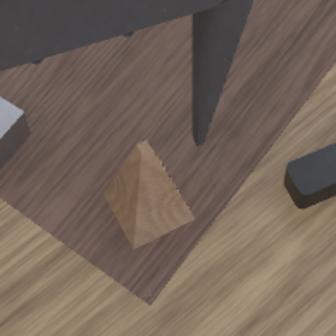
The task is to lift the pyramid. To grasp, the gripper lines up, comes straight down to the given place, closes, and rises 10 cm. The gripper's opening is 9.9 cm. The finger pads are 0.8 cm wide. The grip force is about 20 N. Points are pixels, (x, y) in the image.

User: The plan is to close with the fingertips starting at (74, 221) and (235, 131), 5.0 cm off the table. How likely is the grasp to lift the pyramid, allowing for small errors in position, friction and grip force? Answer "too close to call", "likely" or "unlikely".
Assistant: too close to call
